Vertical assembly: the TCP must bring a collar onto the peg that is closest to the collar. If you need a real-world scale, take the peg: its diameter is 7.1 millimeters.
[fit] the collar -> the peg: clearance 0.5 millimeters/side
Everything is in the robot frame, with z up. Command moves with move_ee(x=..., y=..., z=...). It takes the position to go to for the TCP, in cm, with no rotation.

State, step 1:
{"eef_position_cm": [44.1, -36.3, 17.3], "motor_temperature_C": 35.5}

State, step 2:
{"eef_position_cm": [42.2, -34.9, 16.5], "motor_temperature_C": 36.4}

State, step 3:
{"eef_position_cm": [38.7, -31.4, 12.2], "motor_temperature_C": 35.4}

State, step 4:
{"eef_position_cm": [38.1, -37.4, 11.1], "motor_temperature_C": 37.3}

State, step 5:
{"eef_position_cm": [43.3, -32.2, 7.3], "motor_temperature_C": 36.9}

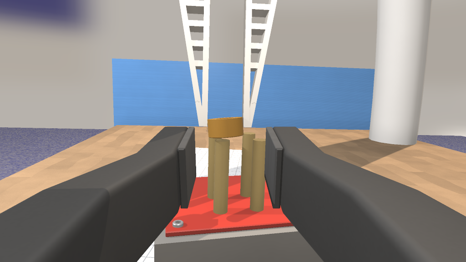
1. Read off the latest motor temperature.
36.9 C
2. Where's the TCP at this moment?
[43.3, -32.2, 7.3]
